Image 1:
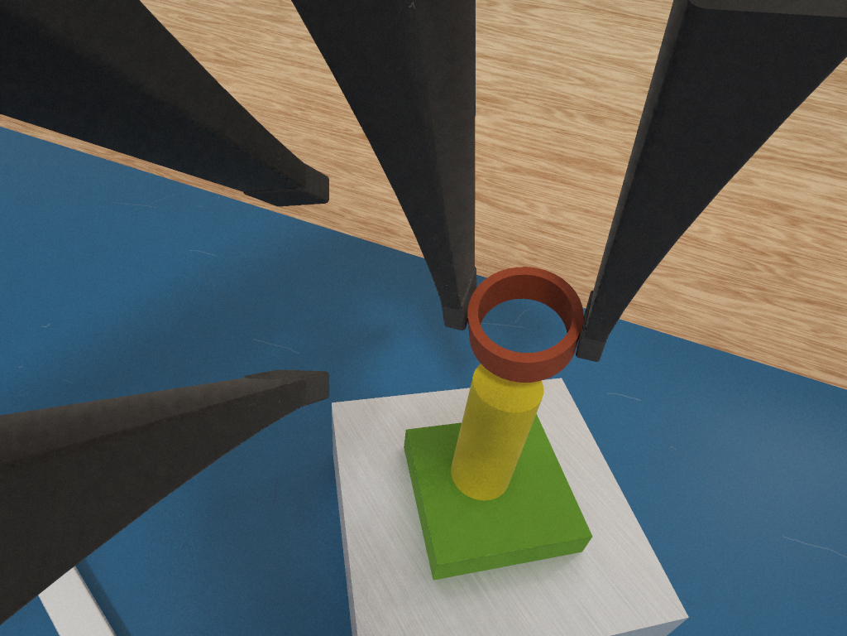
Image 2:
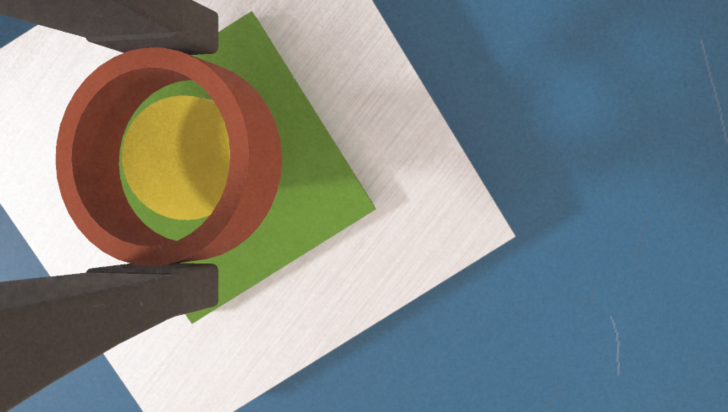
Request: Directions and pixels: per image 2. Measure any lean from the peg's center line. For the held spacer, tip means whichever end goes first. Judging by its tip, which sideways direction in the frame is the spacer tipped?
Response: Right

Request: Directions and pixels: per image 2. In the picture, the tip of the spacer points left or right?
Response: right

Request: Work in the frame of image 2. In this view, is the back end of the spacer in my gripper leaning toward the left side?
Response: Yes

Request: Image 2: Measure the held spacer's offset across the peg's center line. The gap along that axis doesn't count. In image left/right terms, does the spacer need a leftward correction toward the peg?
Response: Yes

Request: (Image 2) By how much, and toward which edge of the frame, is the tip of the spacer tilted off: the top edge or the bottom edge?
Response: 6° toward the bottom edge
